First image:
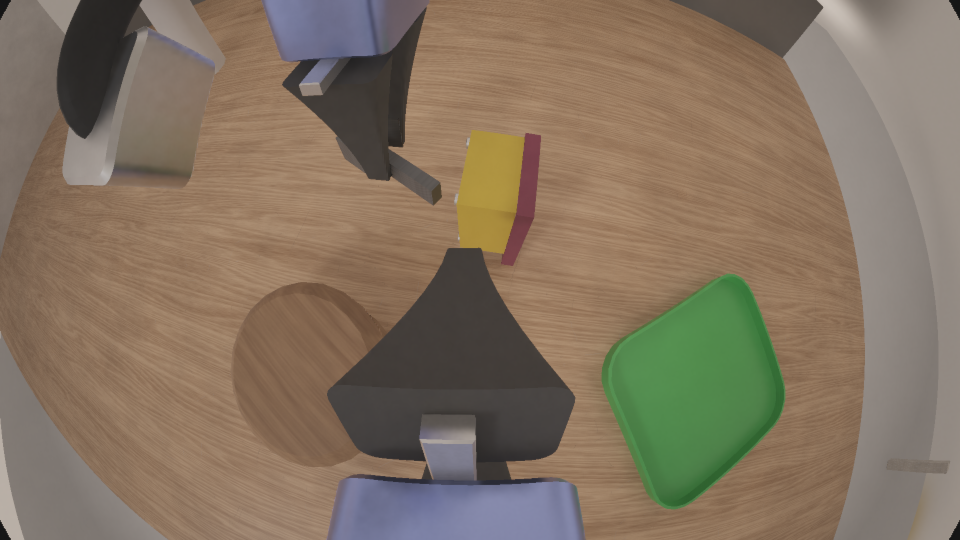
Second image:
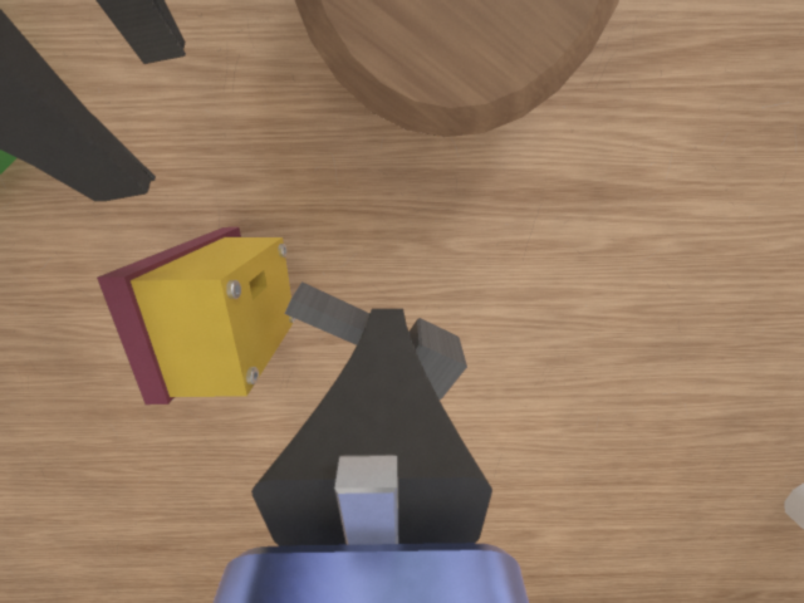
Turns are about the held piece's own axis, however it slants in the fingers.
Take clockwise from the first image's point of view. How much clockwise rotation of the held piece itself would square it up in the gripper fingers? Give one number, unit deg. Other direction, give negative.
6.1

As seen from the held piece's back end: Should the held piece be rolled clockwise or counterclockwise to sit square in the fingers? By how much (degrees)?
Counterclockwise, 6.1°
